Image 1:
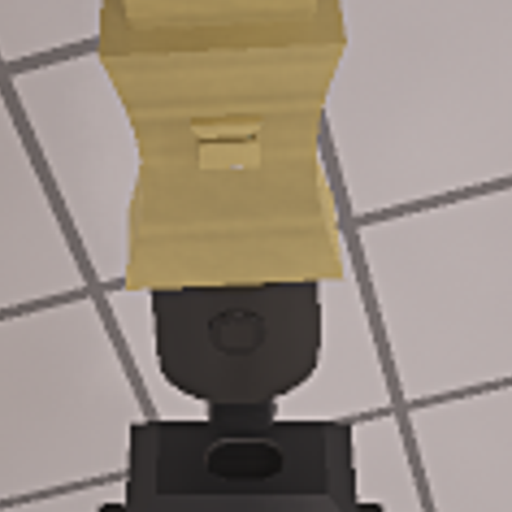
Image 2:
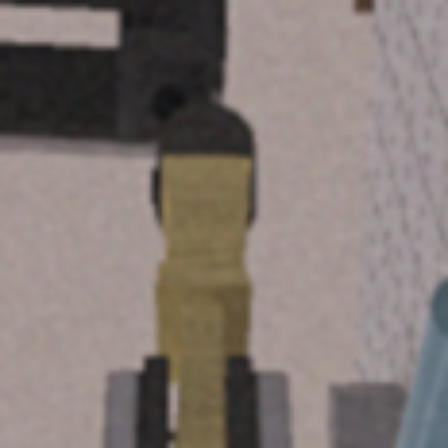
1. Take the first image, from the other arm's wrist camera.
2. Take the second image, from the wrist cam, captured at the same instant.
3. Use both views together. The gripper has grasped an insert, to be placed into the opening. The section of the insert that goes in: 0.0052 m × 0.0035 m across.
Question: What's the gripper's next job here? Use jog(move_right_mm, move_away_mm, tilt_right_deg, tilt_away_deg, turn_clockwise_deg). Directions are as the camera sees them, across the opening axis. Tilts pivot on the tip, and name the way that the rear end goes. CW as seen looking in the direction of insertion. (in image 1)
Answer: jog(0.2, -4.2, 3, 1, 2)
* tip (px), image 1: (242, 415)
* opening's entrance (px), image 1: (244, 458)
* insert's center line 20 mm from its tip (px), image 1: (230, 199)
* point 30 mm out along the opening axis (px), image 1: (249, 102)
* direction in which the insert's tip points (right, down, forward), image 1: [0.05, 0.71, 0.70]
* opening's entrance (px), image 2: (170, 105)
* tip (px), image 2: (207, 106)
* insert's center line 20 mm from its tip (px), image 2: (205, 233)
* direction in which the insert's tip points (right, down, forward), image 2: [0.01, -0.71, 0.70]
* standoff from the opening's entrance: 0.0003 m
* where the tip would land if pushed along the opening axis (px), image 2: (207, 105)
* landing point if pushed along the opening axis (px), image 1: (242, 418)
